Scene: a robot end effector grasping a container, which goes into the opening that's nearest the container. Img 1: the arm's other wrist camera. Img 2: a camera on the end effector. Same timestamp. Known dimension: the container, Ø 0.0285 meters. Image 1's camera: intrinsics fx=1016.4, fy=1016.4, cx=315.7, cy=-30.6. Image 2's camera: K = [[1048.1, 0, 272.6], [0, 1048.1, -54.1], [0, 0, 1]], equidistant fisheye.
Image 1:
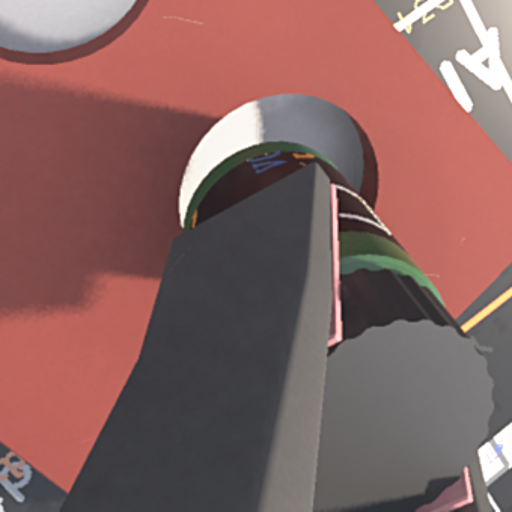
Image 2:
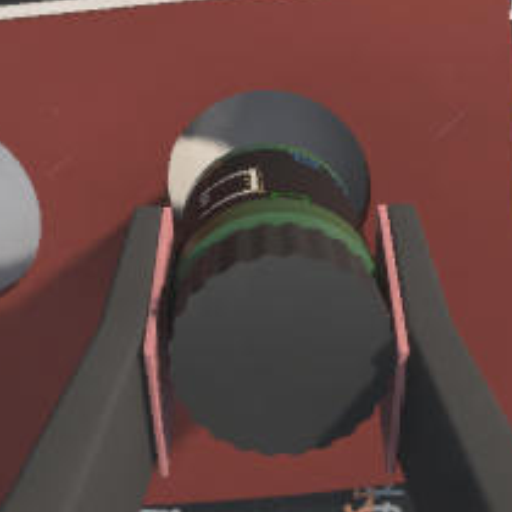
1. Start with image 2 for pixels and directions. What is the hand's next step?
Tilt the container's rear end 2.2° to the left, pivoting on its leading end. Shift the container 5 mm toward the viewer. Then slide it straight in.
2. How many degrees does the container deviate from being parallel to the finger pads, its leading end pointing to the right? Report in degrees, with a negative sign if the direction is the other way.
-2.2
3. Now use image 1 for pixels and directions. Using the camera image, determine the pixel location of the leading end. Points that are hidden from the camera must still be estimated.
(265, 217)
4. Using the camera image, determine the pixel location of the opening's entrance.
(282, 193)
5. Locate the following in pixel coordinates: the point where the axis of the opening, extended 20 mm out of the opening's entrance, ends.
(319, 244)
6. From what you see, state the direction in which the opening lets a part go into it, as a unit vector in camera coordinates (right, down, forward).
[-0.31, -0.18, 0.93]
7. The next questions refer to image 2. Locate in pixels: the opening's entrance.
(267, 191)
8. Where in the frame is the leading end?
(267, 222)
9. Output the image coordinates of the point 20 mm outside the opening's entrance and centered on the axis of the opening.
(266, 225)
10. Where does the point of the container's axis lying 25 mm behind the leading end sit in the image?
(273, 274)
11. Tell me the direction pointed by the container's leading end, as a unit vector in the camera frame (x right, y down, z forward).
[-0.04, -0.05, 1.00]
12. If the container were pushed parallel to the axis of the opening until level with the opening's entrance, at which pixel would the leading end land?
(267, 217)
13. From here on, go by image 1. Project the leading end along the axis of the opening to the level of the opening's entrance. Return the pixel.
(260, 210)
